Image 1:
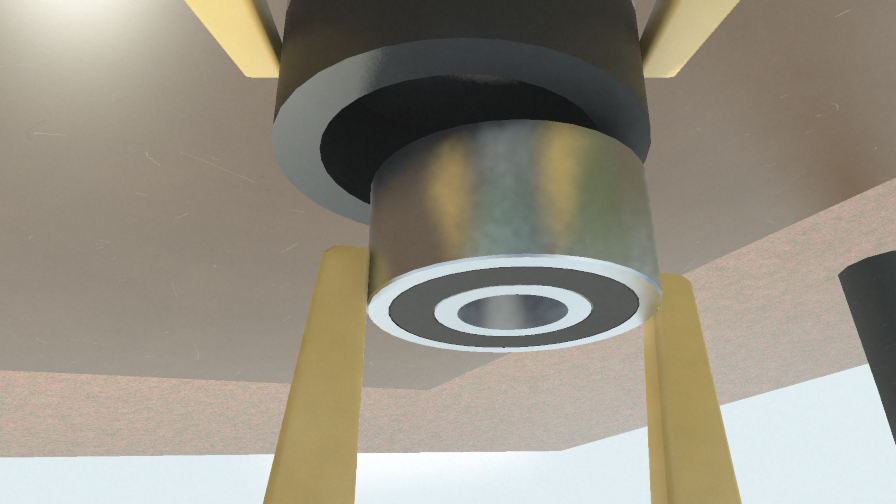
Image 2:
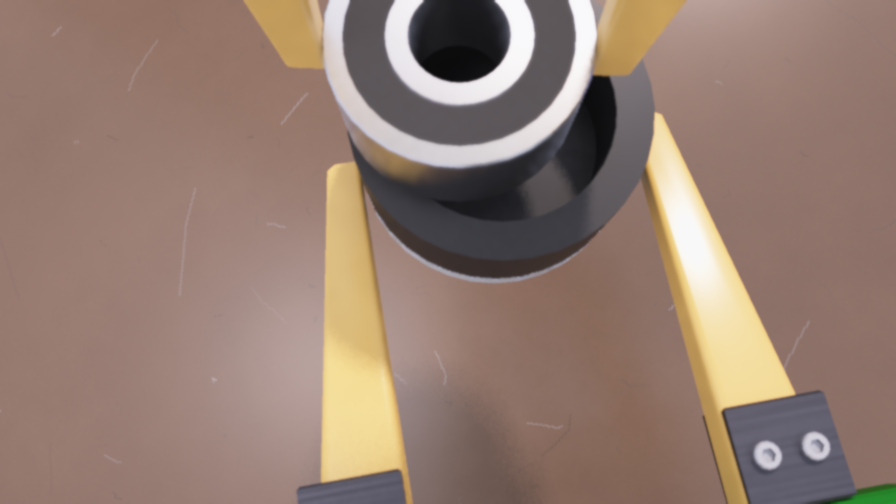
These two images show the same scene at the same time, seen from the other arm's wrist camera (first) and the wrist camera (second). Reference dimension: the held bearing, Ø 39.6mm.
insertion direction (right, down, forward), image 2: [-0.01, 0.20, 0.98]
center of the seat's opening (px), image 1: [460, 160]
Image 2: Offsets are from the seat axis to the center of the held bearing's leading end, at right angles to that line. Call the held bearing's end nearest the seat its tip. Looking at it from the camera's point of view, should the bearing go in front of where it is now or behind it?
front
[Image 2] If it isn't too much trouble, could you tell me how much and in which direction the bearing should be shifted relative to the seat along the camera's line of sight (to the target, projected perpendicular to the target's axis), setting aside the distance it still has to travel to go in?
1.4 mm toward the camera
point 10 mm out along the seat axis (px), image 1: [461, 223]
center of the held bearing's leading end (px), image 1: [507, 195]
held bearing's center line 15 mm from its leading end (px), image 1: [511, 292]
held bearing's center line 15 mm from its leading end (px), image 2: [459, 44]
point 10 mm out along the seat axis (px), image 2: [505, 83]
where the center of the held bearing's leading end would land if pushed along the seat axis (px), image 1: [506, 172]
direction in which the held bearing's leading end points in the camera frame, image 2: [0.00, 0.20, 0.98]
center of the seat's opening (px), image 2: [500, 108]
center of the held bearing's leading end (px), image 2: [458, 86]
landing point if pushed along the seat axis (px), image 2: [458, 96]
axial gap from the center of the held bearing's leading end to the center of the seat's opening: 3.8 mm
